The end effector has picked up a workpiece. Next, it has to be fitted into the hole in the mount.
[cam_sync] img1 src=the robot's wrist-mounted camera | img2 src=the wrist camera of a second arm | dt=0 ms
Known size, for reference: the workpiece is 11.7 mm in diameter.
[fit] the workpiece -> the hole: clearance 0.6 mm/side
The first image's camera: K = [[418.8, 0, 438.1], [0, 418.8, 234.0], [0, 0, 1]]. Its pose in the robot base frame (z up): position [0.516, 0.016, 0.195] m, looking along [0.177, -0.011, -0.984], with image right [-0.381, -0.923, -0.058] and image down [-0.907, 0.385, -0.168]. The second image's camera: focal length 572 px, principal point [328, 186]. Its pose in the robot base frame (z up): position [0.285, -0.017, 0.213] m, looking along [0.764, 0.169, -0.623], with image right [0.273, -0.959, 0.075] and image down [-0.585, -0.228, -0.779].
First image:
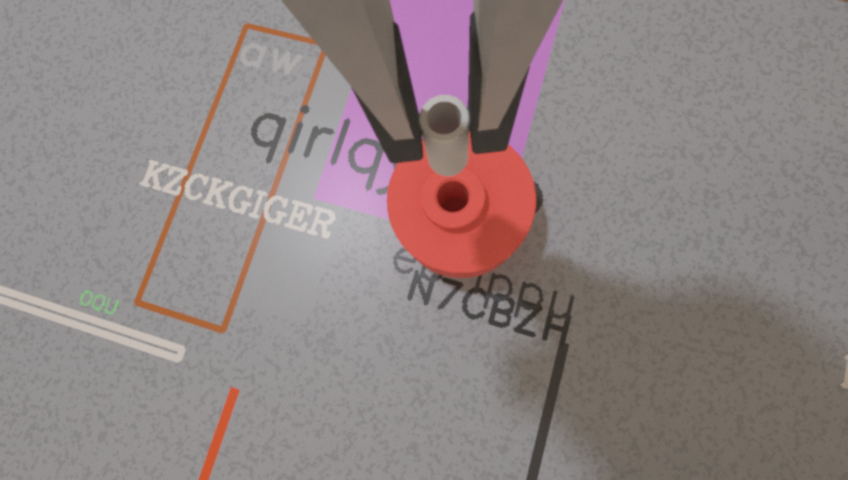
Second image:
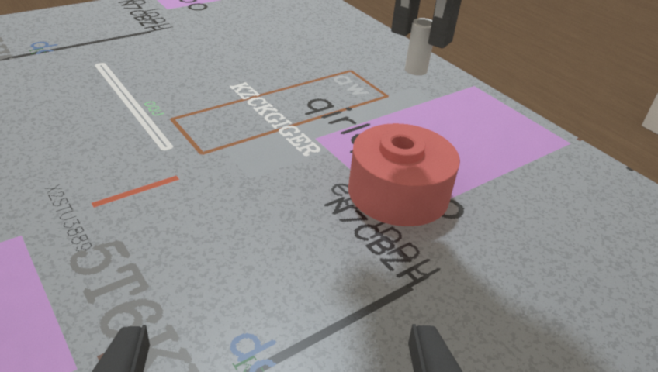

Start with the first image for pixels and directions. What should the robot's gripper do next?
It's lined up and straight, so push it straight in.
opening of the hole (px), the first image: [452, 195]
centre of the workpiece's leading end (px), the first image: [448, 156]
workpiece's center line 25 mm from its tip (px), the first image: [444, 118]
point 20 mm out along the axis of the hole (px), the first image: [451, 181]
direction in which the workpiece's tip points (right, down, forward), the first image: [0.06, 0.17, 0.98]
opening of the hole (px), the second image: [403, 141]
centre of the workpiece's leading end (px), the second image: [415, 70]
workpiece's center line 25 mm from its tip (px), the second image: [424, 23]
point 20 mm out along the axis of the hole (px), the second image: [408, 111]
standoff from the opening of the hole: 44 mm
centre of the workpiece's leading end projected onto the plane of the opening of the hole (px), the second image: [402, 141]
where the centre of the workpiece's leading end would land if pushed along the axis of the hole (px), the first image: [452, 196]
